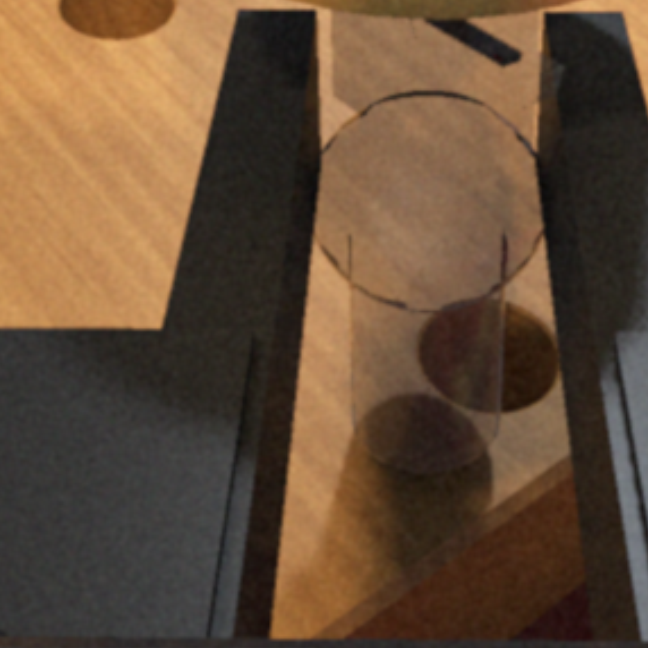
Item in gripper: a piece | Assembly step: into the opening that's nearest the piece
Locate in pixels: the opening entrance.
[489, 353]
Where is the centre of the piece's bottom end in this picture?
[425, 422]
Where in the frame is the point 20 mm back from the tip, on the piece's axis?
[427, 246]
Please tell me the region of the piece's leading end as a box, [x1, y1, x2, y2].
[355, 376, 495, 472]
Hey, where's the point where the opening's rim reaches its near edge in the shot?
[480, 409]
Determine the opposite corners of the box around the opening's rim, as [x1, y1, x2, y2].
[419, 300, 558, 411]
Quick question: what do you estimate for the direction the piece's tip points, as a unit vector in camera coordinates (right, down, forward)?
[0.00, 0.87, 0.49]
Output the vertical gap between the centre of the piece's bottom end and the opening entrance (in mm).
2.4
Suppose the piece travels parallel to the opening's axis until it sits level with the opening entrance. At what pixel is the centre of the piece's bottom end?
[423, 438]
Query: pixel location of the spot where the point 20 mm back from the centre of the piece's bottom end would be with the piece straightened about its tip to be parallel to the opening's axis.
[449, 278]
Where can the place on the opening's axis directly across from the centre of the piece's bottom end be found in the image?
[492, 338]
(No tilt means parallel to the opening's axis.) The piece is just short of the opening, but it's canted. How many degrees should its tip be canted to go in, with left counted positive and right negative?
+7°
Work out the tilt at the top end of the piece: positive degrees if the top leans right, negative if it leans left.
-7°
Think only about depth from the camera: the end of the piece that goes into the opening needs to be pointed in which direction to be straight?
Away from the camera
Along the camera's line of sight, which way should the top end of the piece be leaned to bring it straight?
Toward the camera
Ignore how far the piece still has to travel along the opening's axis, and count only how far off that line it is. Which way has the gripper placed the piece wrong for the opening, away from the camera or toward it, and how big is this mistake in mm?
Toward the camera, 11.6 mm.
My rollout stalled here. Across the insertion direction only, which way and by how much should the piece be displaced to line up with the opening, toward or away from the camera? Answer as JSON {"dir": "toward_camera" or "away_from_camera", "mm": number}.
{"dir": "away_from_camera", "mm": 11.6}
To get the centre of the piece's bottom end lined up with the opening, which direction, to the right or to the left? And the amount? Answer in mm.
4.8 mm right
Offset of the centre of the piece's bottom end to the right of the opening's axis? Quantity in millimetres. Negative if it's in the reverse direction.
-4.8
